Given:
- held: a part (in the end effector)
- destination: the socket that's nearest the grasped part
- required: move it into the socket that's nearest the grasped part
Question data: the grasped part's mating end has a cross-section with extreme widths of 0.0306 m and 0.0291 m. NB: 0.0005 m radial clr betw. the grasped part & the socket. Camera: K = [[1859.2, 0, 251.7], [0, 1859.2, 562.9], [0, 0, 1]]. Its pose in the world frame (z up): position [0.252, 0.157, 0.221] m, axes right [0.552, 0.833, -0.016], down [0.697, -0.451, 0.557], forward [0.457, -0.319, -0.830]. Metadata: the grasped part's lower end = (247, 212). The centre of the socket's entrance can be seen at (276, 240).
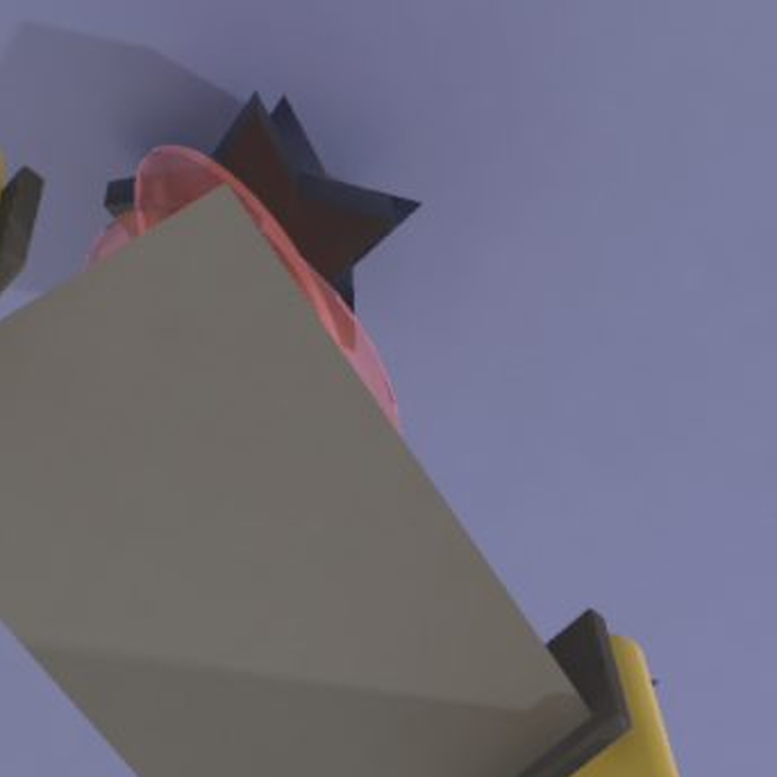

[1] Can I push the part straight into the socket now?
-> Not yet. Move the part 3.3 mm right and 3.4 mm away from the camera. Then guide it straight in.
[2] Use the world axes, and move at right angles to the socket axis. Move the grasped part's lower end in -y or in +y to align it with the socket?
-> +y
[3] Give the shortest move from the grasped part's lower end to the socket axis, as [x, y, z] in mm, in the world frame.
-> [4.7, 0.7, 0.0]
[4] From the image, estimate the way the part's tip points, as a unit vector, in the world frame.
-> [0.00, -0.01, -1.00]
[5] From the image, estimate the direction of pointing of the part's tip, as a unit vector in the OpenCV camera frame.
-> [0.01, -0.56, 0.83]
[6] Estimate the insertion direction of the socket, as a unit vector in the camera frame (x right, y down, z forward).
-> [0.02, -0.56, 0.83]
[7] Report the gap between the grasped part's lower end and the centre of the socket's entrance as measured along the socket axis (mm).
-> 0.3 mm
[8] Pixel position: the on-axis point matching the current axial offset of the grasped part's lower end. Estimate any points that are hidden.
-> (276, 241)
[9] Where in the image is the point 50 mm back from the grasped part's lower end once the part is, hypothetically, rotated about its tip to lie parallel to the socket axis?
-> (237, 435)
